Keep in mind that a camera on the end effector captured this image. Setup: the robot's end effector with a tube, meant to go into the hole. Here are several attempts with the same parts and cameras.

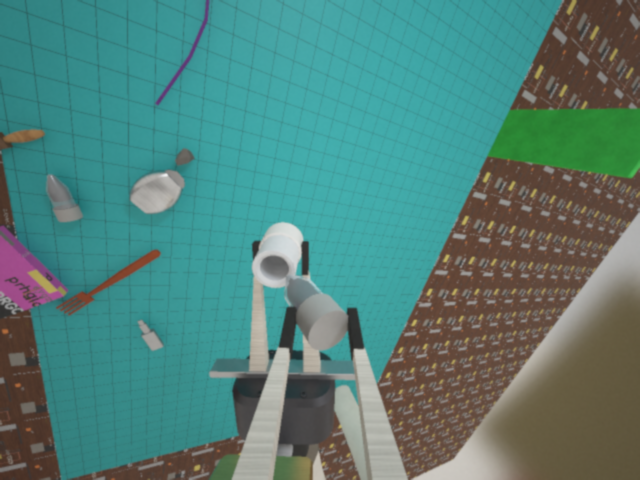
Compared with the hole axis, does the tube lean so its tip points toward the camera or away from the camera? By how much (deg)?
Away, 10°
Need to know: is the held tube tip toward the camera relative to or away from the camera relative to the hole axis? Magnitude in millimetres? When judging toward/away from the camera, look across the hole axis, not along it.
Away, 0.9 mm
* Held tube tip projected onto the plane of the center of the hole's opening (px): [289, 275]
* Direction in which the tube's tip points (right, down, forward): [-0.47, -0.35, 0.81]

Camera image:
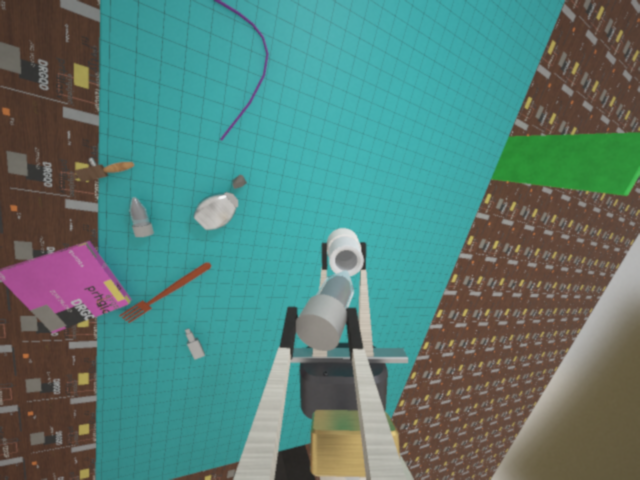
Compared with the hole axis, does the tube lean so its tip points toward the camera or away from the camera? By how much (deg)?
Toward, 3°
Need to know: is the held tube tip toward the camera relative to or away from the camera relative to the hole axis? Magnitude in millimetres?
Toward, 11.6 mm
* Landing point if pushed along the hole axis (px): [341, 248]
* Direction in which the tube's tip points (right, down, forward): [0.35, -0.42, 0.84]

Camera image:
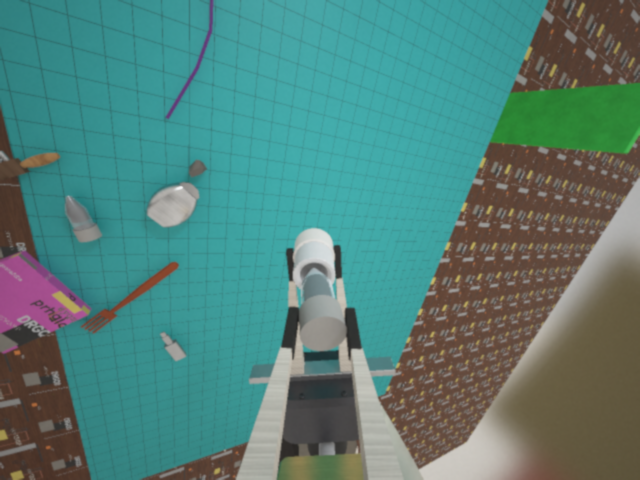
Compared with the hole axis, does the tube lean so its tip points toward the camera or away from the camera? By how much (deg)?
Toward, 2°
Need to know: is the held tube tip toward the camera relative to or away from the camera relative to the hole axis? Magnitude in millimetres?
Toward, 4.3 mm
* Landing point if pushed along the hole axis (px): [313, 270]
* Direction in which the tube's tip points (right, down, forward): [-0.11, -0.45, 0.89]

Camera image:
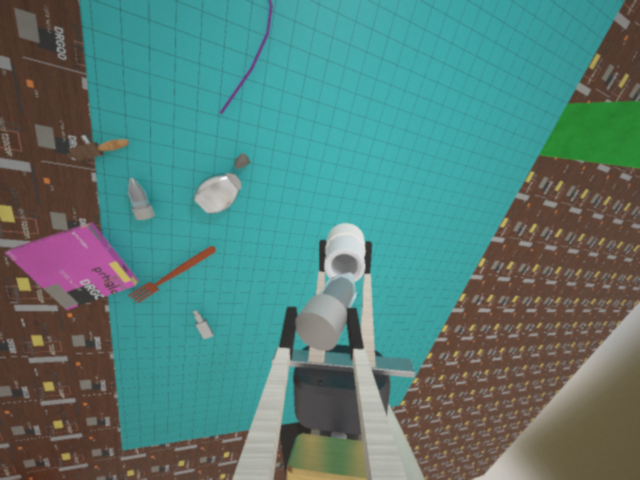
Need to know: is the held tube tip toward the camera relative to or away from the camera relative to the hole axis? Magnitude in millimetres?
Toward, 1.6 mm
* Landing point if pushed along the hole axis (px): [349, 265]
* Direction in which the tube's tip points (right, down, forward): [0.41, -0.38, 0.83]

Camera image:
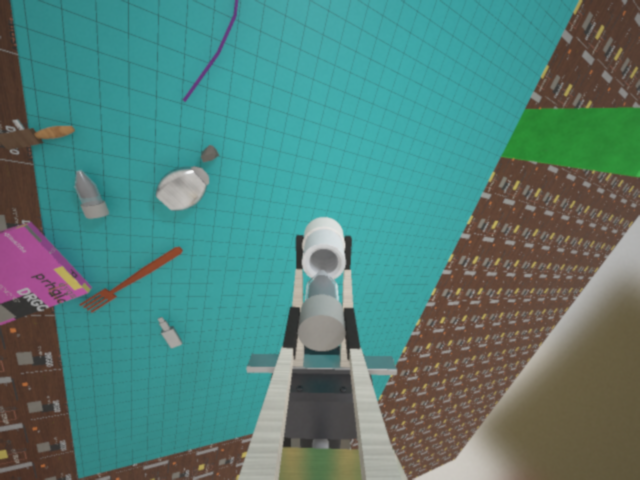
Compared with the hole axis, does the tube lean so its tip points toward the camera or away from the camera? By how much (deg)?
0°
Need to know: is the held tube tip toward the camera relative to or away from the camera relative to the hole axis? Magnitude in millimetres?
Away, 6.9 mm
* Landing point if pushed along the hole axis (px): [322, 272]
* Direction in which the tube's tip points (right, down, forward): [0.01, -0.42, 0.91]

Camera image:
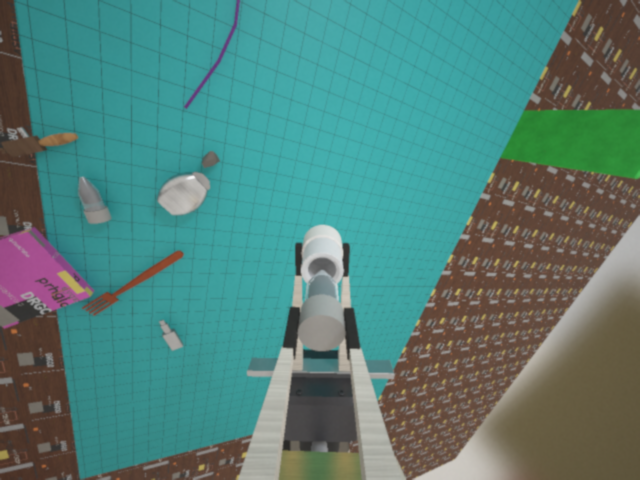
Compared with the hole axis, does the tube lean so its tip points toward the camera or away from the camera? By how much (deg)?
0°
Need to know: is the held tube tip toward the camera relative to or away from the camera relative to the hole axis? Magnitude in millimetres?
0.0 mm
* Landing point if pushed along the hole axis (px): [322, 271]
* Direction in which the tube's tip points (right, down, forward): [0.01, -0.42, 0.91]

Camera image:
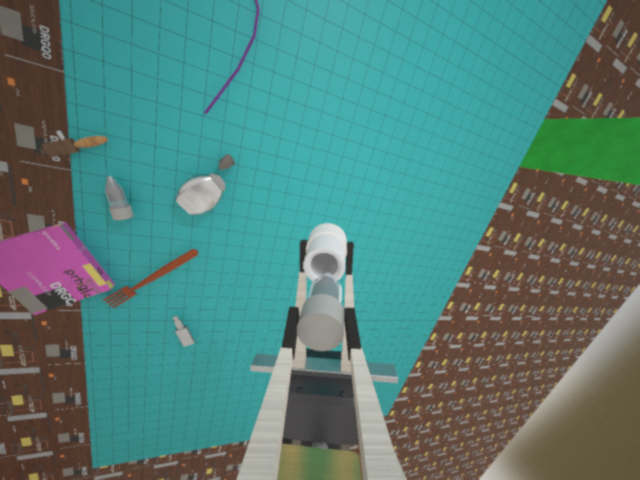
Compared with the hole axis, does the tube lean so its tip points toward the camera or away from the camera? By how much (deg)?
Away, 1°
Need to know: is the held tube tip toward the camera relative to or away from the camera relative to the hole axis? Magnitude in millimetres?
Away, 3.0 mm
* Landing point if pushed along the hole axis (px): [328, 271]
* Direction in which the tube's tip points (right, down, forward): [0.10, -0.37, 0.92]
